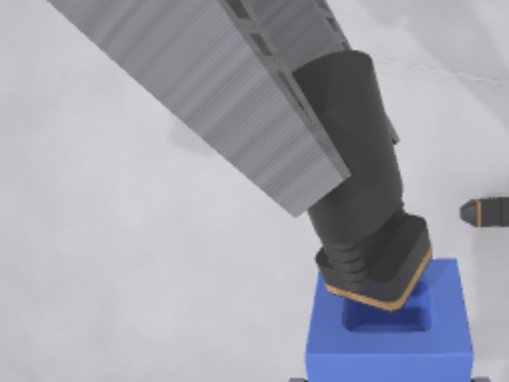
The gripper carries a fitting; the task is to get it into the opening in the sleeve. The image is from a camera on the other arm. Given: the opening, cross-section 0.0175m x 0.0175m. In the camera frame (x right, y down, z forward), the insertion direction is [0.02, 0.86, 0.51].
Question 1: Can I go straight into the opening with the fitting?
Not yet. Tilt the fitting's rear end 11° right and 13° to the far side, pivoting on its leading end. Turn it 29° counterclockwise, as seen from its rear end. Then push it straight in.

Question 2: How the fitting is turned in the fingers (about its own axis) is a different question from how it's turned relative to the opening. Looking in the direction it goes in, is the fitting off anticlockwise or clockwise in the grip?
clockwise

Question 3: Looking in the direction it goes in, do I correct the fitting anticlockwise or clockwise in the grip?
anticlockwise
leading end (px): [388, 296]
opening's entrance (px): [388, 301]
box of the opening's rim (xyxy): [345, 276, 432, 329]
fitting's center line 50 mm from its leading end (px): [323, 92]
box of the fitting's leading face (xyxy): [365, 279, 412, 315]
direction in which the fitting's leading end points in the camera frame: [0.21, 0.71, 0.67]
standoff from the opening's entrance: 1.3 mm
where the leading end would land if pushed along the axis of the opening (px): [388, 301]
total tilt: 17°
